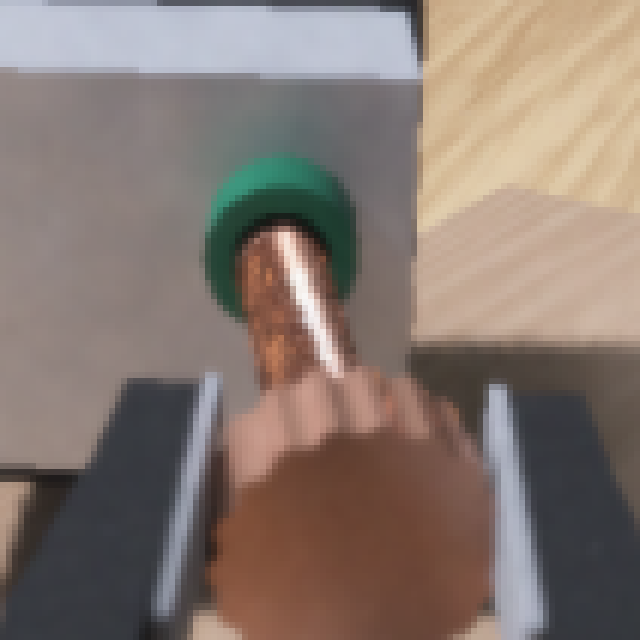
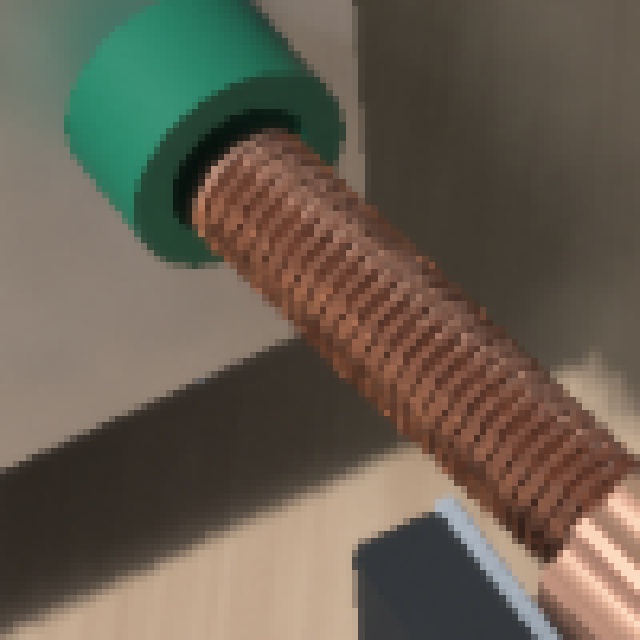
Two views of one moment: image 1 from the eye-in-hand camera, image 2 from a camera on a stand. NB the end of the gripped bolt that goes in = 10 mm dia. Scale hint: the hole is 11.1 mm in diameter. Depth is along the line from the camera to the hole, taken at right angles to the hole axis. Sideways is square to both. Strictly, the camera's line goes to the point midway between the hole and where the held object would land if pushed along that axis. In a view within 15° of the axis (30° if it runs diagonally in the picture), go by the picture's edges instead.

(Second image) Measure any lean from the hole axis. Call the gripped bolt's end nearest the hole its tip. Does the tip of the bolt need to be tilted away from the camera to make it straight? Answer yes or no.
yes

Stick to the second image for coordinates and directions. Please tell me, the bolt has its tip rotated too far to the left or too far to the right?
Too far to the left.
